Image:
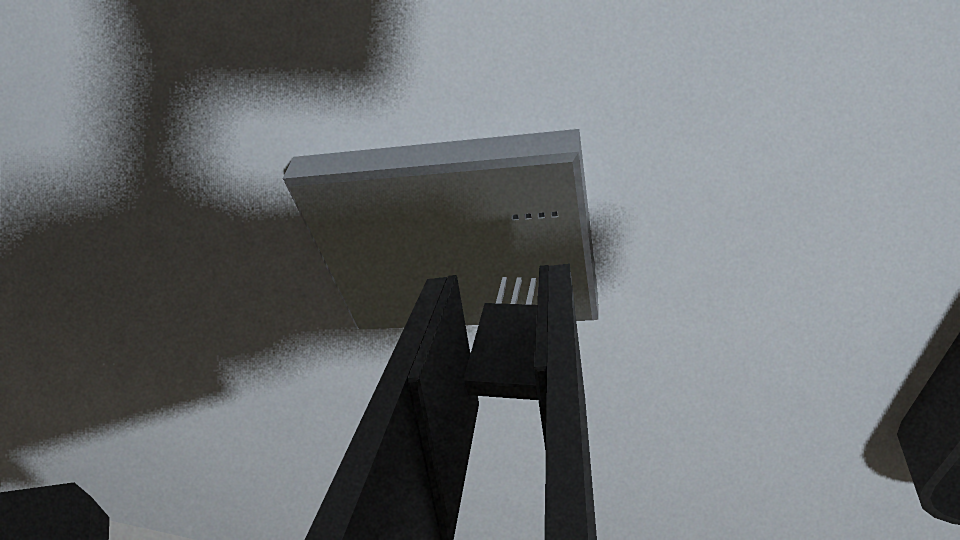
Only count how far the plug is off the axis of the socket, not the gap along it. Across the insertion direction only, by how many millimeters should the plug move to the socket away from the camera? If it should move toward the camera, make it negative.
+2.1 mm
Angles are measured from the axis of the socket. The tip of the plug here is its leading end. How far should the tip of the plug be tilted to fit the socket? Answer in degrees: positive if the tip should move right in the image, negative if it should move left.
-5°
